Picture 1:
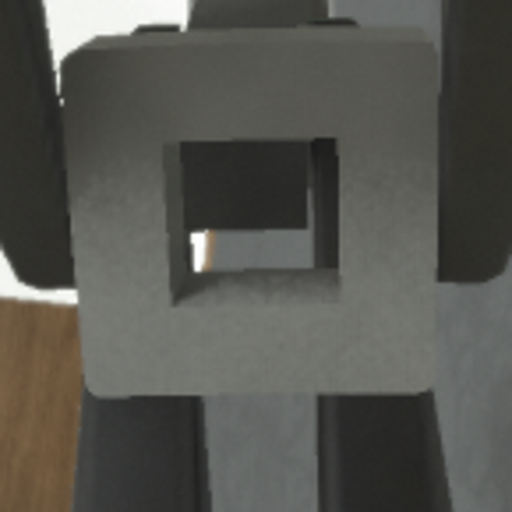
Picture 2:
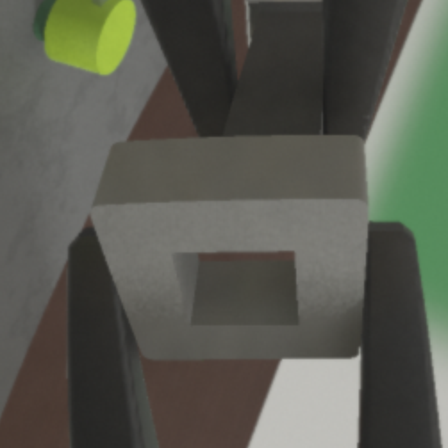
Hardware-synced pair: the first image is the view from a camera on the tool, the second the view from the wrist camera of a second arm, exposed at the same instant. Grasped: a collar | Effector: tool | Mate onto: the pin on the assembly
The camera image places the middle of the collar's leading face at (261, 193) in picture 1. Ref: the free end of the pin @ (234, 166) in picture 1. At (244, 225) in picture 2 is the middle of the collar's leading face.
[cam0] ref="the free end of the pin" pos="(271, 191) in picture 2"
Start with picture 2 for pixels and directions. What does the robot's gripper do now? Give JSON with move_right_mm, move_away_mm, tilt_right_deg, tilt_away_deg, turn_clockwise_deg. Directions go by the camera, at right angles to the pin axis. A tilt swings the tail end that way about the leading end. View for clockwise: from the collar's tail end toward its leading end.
{"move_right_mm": 2.8, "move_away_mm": -0.6, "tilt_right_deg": -3, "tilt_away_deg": -8, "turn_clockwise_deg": 0}

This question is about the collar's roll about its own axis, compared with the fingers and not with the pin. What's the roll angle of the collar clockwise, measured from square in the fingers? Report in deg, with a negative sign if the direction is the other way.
0
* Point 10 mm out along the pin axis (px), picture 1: (228, 205)
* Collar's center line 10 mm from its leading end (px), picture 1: (253, 220)
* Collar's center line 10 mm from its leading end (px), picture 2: (239, 283)
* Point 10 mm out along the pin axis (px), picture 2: (264, 234)
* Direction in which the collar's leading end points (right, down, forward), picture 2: [-0.01, -0.83, 0.56]
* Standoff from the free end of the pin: 7.7 mm
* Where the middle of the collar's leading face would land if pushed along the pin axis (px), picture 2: (250, 192)
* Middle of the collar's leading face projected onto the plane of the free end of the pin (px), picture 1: (264, 164)
